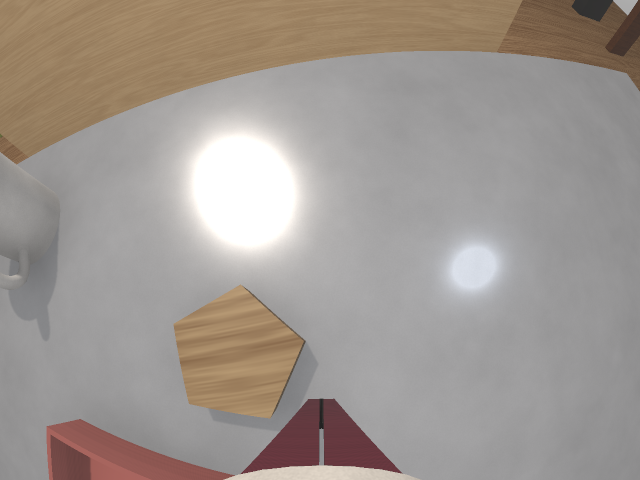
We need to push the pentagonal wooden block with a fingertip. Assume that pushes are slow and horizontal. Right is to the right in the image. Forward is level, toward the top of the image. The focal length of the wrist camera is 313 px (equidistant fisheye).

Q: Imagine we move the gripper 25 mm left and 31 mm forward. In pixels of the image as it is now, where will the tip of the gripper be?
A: [274, 343]

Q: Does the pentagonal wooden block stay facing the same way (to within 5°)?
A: No.

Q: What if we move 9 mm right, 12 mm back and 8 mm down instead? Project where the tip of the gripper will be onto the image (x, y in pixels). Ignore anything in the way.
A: [337, 419]

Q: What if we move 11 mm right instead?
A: [342, 401]

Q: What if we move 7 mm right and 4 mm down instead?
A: [333, 399]

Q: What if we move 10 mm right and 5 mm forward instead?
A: [340, 393]
